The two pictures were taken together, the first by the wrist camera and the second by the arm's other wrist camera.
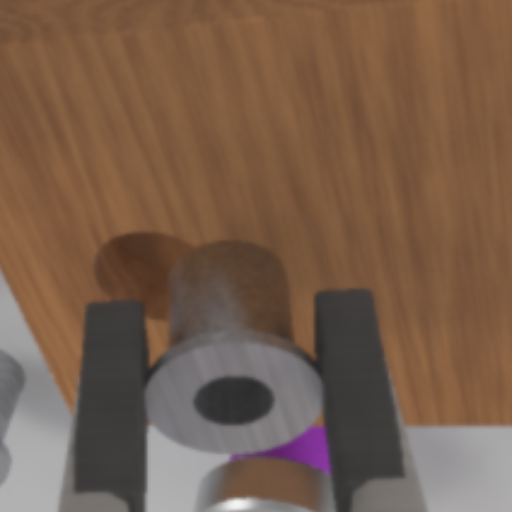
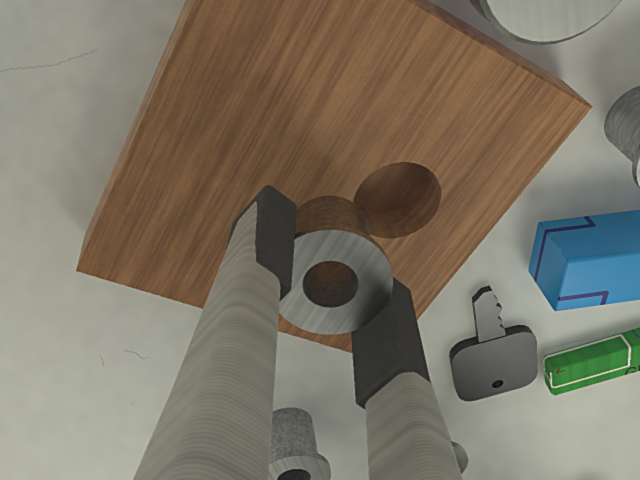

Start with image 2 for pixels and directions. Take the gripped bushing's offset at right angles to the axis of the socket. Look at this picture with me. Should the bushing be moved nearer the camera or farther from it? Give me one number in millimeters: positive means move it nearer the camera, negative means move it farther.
-6 mm
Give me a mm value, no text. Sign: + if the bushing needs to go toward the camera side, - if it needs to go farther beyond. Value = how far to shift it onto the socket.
-6
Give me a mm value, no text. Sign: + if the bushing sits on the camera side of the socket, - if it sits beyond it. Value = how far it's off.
6
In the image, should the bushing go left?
No
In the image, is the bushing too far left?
Yes
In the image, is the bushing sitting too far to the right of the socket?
No
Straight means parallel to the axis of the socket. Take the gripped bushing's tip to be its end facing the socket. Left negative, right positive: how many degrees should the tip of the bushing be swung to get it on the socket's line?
-6°
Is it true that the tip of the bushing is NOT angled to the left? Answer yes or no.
yes
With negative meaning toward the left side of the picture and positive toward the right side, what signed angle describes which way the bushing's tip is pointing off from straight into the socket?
+6°
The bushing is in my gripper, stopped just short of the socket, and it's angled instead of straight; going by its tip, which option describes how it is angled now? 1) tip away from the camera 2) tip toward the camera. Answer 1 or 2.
1
